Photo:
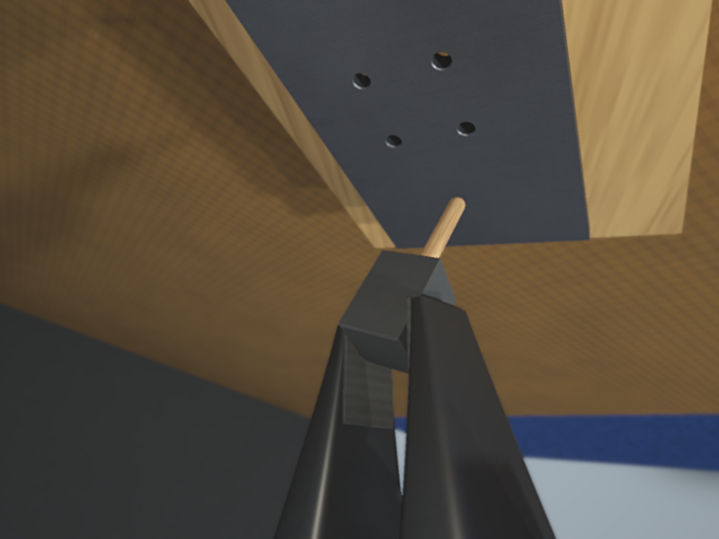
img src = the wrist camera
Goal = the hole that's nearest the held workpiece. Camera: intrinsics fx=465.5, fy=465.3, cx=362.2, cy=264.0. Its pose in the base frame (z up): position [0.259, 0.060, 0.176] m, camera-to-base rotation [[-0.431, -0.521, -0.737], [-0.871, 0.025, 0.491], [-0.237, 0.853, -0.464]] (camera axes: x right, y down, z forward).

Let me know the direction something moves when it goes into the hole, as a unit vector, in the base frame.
[0.00, 0.00, -1.00]
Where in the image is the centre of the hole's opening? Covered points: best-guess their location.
(466, 128)
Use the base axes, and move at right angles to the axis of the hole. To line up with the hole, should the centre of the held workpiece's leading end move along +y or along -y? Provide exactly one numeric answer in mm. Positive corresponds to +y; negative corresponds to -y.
+3
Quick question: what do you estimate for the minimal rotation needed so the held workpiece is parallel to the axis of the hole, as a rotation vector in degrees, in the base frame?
[11, -10, 0]
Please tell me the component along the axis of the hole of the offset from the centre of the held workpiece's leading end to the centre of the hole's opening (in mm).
29
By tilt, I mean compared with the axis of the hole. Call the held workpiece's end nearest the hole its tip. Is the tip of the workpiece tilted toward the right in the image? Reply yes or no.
yes
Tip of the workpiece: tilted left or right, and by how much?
Right by 13.5°
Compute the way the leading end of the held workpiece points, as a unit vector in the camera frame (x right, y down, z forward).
[0.46, -0.74, 0.48]
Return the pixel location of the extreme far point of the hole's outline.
(465, 134)
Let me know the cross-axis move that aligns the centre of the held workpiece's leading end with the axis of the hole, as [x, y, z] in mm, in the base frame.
[-1.4, 2.5, 0.0]
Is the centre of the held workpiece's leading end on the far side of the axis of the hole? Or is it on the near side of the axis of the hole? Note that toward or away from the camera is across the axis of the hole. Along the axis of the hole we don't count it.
near side
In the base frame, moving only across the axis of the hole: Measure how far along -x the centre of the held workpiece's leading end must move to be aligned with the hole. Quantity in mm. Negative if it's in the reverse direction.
+1
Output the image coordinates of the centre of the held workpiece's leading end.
(459, 199)
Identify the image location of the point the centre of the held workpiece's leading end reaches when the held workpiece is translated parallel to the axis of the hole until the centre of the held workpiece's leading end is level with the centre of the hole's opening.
(473, 123)
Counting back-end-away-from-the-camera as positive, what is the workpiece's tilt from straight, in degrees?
-4.9 degrees
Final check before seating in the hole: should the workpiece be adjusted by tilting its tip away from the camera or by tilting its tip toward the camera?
It should be adjusted by tilting its tip 4.9° toward the camera.
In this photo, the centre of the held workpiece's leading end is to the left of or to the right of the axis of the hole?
right
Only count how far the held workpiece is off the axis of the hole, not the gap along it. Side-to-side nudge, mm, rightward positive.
-2 mm
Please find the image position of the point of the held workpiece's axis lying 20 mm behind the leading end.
(430, 253)
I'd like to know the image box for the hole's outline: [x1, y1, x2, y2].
[457, 122, 474, 135]
